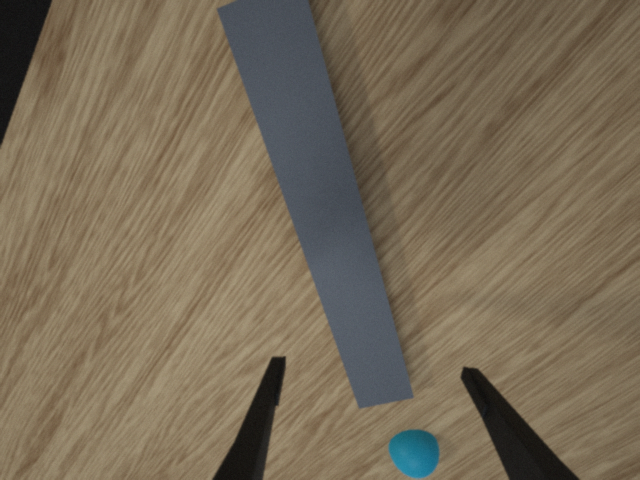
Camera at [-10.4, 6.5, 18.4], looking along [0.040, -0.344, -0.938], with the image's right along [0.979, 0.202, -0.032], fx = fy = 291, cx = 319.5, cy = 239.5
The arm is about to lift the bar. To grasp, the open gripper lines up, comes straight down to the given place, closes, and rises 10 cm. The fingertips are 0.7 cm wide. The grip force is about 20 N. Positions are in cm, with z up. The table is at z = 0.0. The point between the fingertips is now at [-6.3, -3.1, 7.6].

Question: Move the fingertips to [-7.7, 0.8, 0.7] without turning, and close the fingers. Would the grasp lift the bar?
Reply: Yes.

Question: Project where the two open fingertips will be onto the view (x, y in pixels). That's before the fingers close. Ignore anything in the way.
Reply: [289, 232] and [416, 238]

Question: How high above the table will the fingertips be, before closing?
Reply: 0.7 cm

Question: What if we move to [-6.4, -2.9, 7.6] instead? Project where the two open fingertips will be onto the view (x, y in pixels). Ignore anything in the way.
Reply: [283, 358] and [459, 368]

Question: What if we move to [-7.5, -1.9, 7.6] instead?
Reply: [263, 336] and [445, 346]
